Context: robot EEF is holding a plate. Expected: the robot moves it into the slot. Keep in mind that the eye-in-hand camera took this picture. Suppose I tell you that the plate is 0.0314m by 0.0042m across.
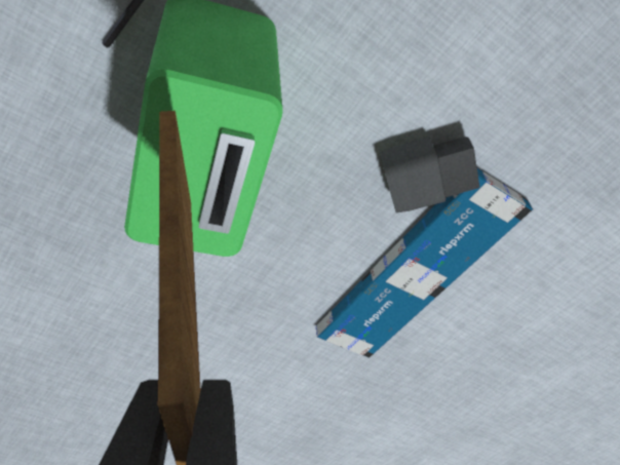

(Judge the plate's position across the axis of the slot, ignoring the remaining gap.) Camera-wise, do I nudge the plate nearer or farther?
farther

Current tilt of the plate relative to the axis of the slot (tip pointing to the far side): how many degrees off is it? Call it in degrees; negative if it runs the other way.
-1

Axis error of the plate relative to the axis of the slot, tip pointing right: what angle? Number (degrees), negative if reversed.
-6

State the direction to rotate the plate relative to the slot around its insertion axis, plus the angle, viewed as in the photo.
clockwise, 17°

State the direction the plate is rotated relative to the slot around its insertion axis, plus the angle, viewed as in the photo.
counterclockwise, 17°
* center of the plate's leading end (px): (176, 159)
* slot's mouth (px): (225, 186)
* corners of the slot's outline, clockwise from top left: (228, 142), (244, 146), (222, 226), (208, 223)
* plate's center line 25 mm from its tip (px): (177, 215)
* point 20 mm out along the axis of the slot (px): (223, 226)
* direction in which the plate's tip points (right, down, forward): [-0.17, -0.68, 0.71]
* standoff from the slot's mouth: 11.6 mm
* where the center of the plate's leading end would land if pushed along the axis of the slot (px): (179, 137)
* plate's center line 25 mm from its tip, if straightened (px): (168, 213)
